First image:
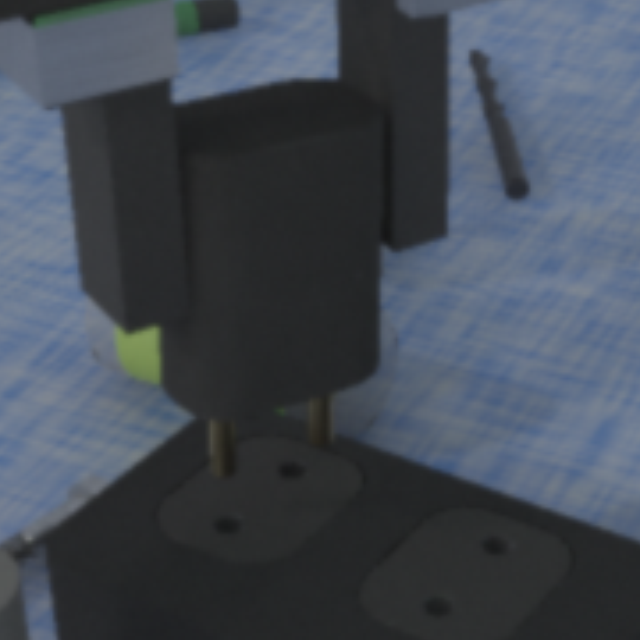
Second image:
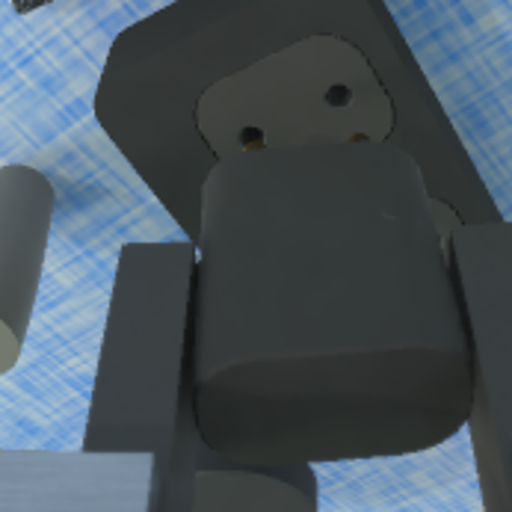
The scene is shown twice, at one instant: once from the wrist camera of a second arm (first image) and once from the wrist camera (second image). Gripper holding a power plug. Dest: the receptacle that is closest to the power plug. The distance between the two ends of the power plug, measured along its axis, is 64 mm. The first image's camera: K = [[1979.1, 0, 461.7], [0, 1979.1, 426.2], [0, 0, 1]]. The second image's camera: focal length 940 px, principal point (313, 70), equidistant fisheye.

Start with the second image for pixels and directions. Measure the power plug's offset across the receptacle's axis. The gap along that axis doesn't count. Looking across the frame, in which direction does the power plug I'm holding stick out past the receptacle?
To the right.
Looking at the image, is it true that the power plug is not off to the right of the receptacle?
No
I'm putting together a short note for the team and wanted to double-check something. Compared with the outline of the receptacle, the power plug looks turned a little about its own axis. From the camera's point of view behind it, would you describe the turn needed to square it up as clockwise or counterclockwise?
Counterclockwise
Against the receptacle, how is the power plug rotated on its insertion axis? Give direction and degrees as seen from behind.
Clockwise 26°
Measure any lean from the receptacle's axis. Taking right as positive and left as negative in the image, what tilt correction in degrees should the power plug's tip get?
2°
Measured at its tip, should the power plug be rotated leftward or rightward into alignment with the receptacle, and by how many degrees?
Rightward, 2°
